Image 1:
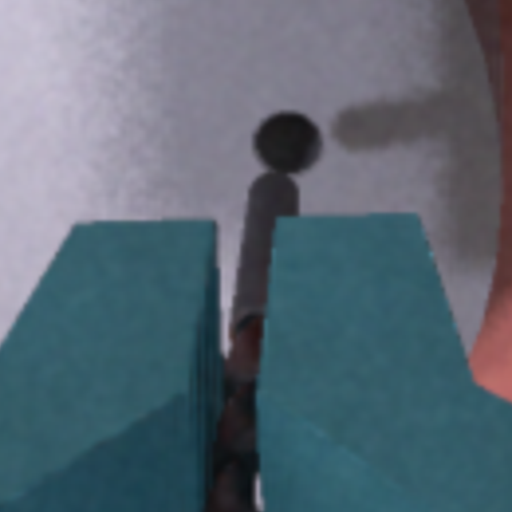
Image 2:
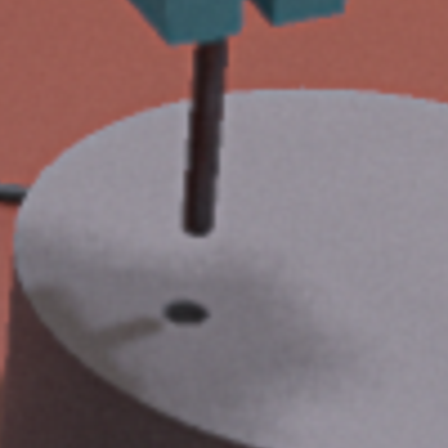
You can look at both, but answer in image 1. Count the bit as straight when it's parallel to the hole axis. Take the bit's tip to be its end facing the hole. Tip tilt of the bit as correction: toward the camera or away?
As correction, the tip should be tilted 3° toward the camera.

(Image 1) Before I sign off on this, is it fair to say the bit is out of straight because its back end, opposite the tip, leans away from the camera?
No

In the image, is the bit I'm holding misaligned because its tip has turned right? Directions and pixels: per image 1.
No
